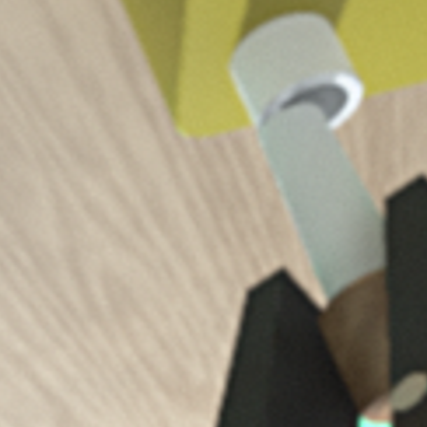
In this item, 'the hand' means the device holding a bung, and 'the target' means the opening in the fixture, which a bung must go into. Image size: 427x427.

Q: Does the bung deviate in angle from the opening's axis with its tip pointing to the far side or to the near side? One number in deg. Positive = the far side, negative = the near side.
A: -1

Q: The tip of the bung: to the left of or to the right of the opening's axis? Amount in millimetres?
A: 3.9 mm left

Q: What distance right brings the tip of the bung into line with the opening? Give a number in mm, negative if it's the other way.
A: 3.9

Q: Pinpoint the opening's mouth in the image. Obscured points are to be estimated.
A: x=311, y=110

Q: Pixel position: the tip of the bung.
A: x=289, y=124

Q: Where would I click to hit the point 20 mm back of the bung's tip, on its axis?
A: x=343, y=234

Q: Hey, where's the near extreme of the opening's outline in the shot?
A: x=301, y=90

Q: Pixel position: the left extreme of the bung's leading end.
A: x=258, y=140

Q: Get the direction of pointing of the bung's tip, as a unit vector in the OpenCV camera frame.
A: [-0.42, -0.82, 0.39]

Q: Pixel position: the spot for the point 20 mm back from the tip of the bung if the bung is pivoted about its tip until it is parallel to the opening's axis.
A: x=342, y=233

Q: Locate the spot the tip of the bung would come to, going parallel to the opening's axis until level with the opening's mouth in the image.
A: x=289, y=123
